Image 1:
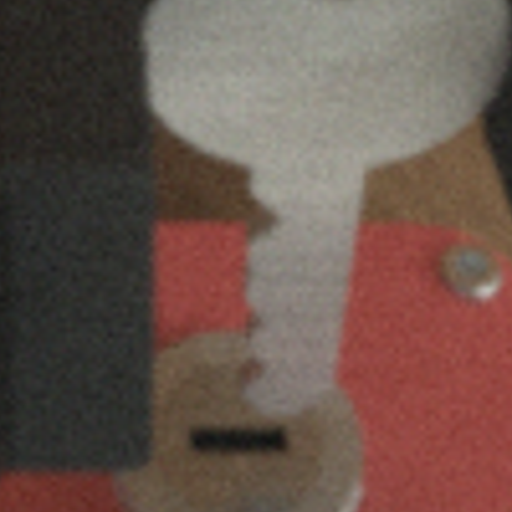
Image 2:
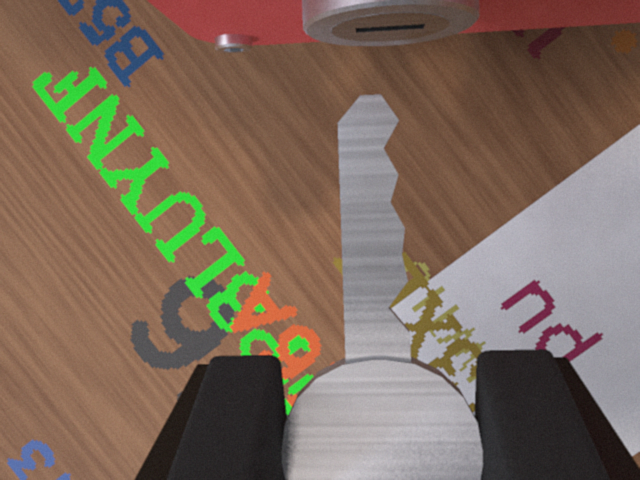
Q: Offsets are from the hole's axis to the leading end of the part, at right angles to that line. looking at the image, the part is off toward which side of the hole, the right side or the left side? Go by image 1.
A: the right side
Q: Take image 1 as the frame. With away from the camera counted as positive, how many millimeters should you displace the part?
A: 1 mm
